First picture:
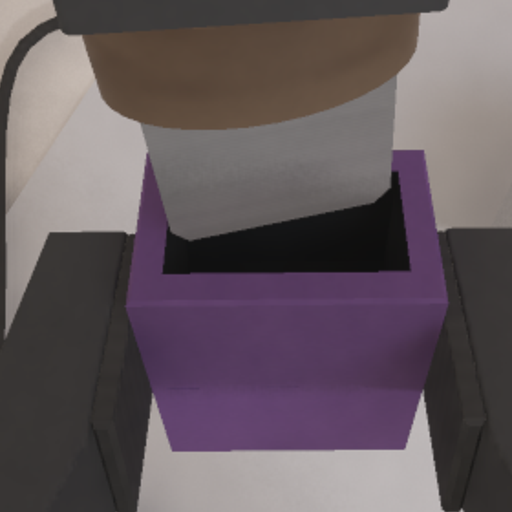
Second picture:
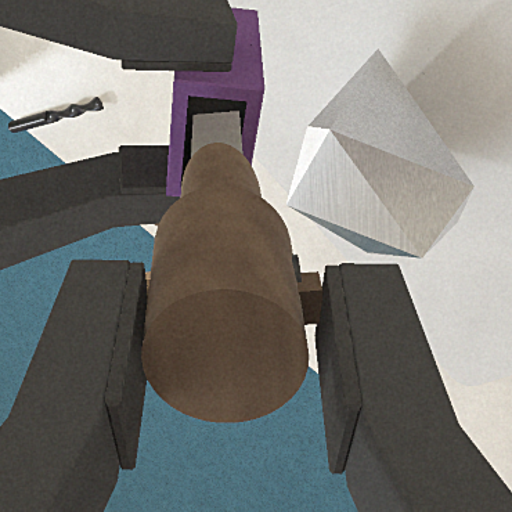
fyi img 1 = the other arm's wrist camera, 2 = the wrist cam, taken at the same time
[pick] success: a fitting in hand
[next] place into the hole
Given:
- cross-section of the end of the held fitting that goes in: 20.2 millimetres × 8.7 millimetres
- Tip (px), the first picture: (274, 189)
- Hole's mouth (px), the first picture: (286, 220)
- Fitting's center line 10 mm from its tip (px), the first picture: (267, 120)
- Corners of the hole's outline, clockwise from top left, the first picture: (172, 173), (398, 171), (411, 271), (162, 274)
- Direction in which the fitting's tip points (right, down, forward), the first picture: [0.06, 0.69, 0.72]
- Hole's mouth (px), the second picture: (212, 146)
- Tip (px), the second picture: (220, 150)
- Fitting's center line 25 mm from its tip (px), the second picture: (222, 231)
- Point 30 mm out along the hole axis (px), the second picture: (208, 249)
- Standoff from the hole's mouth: 3 mm
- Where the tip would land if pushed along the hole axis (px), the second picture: (220, 143)
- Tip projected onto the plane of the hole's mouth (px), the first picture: (275, 205)
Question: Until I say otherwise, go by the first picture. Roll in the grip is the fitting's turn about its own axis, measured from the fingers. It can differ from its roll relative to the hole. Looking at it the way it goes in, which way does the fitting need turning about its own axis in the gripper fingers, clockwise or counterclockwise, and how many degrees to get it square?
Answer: 5° clockwise
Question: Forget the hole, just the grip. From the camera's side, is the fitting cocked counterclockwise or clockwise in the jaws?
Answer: counterclockwise
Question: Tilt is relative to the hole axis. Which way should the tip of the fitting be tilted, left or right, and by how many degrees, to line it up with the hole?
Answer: Left, 3 degrees
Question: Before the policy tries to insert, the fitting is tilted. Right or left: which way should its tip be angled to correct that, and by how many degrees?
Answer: Left, 3 degrees
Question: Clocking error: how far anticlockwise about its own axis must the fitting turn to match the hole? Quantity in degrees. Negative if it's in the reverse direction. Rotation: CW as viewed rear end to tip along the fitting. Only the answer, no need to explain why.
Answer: -11
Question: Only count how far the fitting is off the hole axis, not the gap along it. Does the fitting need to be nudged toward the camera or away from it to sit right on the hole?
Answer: Toward it
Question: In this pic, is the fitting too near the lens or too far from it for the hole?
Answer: Too far
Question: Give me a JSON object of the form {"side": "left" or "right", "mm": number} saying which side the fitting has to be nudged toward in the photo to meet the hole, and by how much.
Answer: {"side": "right", "mm": 1}
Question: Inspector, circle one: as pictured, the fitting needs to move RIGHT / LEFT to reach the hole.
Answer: Right
